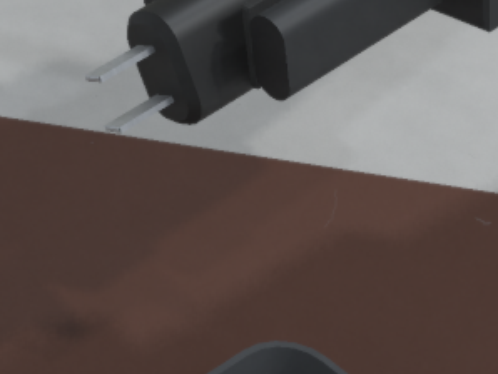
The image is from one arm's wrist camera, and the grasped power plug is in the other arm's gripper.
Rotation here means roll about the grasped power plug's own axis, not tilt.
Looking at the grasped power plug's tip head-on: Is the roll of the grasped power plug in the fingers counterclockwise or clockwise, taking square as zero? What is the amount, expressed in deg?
Counterclockwise, 20°

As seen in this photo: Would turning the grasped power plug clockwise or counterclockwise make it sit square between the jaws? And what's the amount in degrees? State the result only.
Clockwise, 20°

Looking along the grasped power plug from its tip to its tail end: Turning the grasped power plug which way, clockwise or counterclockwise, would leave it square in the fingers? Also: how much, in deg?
Clockwise, 20°

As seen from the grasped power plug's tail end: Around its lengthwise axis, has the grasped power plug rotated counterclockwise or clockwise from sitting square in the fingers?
Clockwise
